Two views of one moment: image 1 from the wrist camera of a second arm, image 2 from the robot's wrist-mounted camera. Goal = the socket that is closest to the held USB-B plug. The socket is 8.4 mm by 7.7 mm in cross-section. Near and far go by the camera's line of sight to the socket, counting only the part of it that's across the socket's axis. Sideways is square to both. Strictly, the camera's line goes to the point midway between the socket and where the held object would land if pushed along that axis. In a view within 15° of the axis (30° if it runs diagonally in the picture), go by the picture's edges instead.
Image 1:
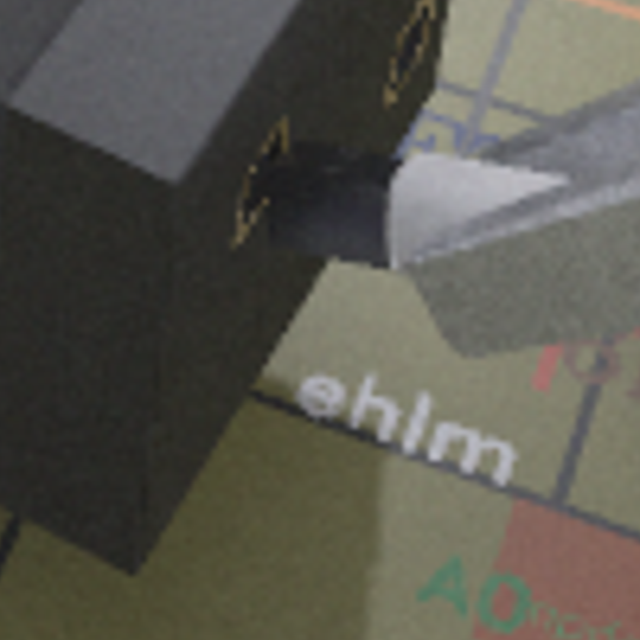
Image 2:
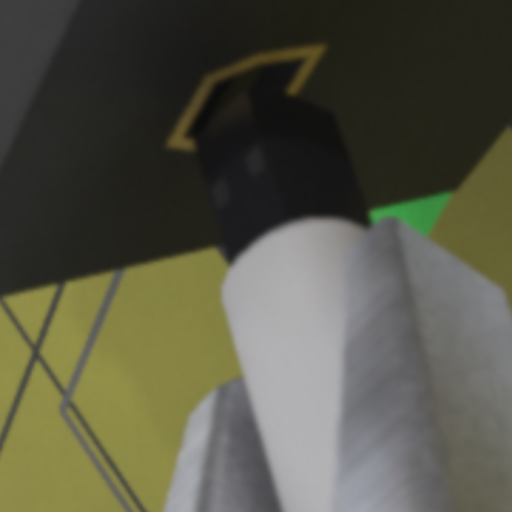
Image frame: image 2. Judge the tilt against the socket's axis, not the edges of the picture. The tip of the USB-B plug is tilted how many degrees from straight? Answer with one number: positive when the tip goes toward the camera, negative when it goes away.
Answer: -14°

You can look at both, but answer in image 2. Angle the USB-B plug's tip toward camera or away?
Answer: toward

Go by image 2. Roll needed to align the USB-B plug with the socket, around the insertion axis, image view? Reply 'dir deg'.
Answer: ccw 18

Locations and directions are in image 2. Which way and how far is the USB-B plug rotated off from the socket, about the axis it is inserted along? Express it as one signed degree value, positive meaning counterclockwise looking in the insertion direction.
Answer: -18°

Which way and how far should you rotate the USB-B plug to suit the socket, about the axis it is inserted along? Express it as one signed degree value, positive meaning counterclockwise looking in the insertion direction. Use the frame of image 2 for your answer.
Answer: +18°

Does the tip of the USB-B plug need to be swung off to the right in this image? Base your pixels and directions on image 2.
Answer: No.
